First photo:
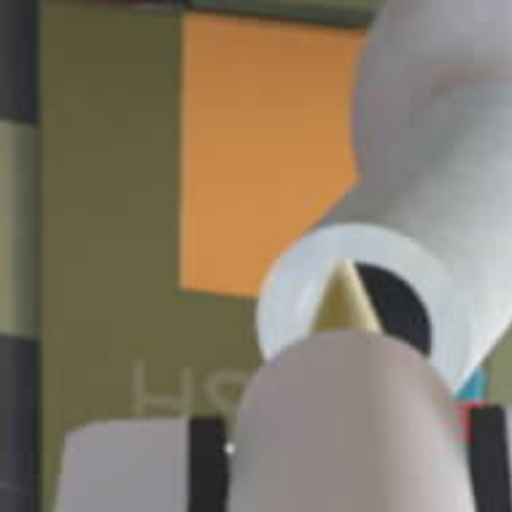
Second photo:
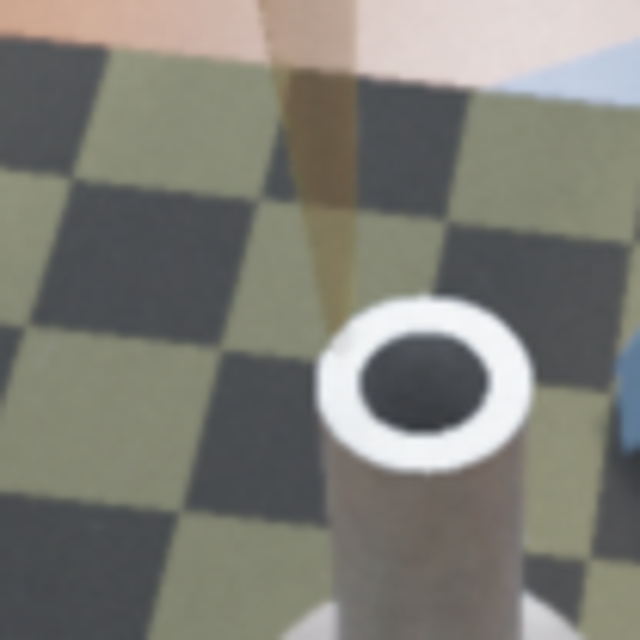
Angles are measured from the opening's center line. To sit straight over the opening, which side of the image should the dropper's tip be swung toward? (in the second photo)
Left

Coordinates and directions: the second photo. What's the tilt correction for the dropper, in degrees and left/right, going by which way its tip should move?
2.5° left

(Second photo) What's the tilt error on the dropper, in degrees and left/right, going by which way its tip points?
2.5° right

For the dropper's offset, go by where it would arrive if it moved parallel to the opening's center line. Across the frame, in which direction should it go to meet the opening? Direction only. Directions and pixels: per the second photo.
right

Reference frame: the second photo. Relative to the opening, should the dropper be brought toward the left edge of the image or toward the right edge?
It should be brought toward the right edge.

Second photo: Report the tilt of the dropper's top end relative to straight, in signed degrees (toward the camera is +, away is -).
-17.5°

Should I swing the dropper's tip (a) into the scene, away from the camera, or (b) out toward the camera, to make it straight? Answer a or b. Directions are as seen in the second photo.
a
